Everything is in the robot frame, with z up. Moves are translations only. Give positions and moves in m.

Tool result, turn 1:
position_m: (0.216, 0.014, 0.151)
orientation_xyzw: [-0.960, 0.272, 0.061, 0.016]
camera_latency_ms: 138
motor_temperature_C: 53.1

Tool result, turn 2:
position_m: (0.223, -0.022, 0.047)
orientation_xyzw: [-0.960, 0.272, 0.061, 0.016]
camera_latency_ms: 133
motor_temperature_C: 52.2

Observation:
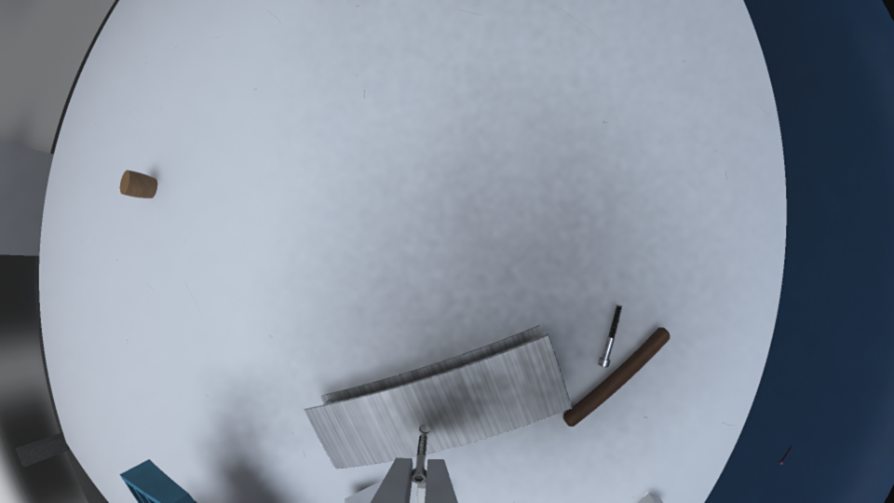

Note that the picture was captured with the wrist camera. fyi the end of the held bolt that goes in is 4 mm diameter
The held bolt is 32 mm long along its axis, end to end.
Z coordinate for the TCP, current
0.047 m
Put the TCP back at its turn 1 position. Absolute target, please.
(0.216, 0.014, 0.151)
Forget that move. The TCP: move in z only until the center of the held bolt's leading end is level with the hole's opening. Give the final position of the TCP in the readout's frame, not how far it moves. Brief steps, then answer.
Now at (0.223, -0.022, 0.047)
Move by (0.000, 0.000, -0.003)
x: 0.223 + 0.000 = 0.223
y: -0.022 + 0.000 = -0.022
z: 0.047 - 0.003 = 0.044
Final answer: (0.223, -0.022, 0.044)
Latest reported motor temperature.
52.2 C
